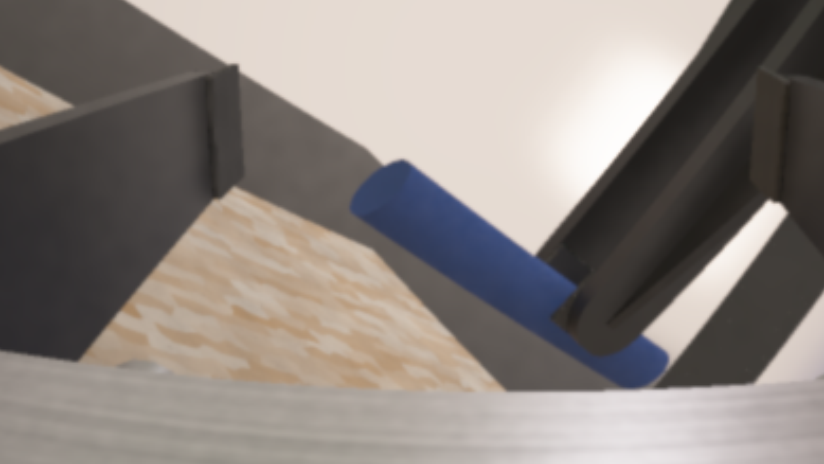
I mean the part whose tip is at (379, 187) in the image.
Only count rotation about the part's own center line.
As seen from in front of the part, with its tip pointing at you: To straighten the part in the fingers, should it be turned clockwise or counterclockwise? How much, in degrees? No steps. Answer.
30 degrees counterclockwise
